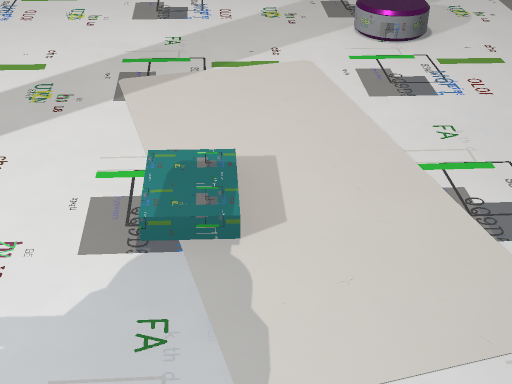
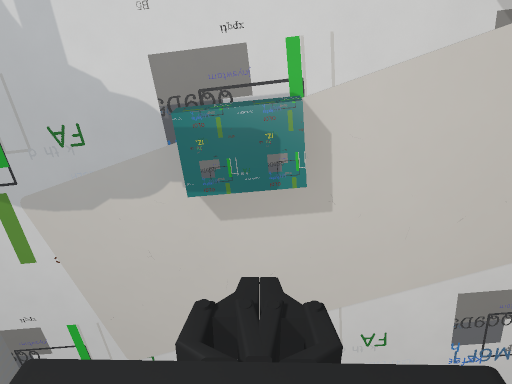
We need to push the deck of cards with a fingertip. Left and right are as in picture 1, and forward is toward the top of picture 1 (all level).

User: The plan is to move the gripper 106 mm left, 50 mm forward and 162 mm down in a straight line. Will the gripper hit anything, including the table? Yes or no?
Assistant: Yes
